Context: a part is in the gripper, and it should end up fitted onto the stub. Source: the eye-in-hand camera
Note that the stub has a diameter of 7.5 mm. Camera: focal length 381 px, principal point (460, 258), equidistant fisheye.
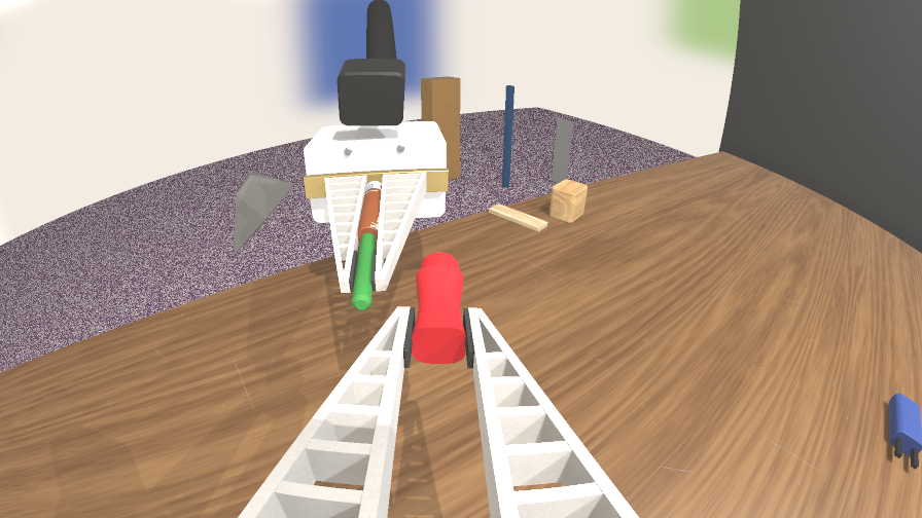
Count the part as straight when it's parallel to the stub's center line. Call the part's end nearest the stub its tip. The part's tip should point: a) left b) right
a

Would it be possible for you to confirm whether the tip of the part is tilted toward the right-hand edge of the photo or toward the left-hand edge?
It is tilted toward the right-hand edge.

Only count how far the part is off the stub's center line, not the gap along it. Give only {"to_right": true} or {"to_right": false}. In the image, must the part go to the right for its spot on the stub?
{"to_right": false}

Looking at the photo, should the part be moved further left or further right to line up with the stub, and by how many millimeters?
Further left, 28.5 mm

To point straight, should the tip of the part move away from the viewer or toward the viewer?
away

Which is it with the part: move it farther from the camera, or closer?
Move it farther from the camera, 16.6 mm.
